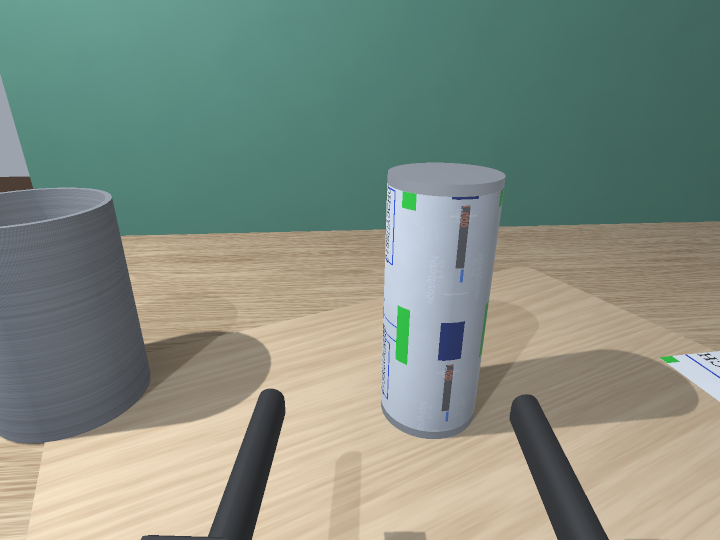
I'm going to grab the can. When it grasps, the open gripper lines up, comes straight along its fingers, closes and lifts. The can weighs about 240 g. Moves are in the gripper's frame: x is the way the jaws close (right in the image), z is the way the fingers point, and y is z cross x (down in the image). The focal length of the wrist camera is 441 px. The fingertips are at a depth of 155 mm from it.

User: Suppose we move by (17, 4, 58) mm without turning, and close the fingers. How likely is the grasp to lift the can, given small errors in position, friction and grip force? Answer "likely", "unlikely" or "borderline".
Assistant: unlikely

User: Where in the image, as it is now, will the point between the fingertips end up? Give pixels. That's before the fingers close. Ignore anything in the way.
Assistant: (425, 331)

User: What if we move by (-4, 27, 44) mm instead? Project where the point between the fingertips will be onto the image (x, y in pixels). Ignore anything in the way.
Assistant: (380, 389)

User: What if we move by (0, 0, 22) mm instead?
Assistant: (394, 370)

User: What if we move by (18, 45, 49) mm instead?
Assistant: (425, 413)

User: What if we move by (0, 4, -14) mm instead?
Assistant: (398, 448)

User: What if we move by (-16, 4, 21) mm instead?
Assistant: (354, 378)

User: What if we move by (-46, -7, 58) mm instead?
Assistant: (294, 309)

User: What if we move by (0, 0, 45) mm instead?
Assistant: (392, 338)

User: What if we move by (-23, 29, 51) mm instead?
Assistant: (342, 382)
